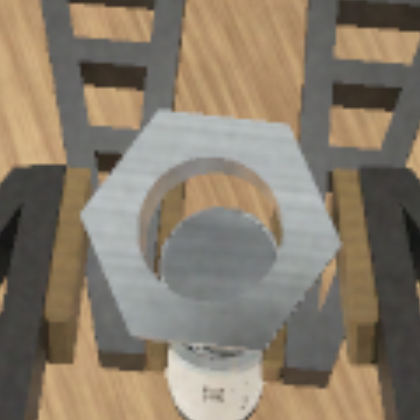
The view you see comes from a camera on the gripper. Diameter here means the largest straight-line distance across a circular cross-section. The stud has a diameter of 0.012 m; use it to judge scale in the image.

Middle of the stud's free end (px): [220, 266]
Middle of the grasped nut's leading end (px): [214, 240]
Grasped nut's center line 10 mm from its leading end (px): [210, 229]
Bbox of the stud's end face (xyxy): [159, 206, 281, 327]
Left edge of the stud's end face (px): [159, 266]
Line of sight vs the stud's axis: 10°
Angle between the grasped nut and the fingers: 38°

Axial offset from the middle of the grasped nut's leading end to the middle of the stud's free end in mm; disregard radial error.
Unclear when looking along the axis: roughly 2 to 17 mm. A look from the side would help.
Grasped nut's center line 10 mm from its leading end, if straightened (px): [214, 218]
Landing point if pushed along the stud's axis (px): [214, 252]

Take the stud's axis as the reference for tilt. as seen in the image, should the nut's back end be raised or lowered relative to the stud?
it should be raised.

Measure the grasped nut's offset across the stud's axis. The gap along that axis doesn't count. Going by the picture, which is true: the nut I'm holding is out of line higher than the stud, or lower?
higher
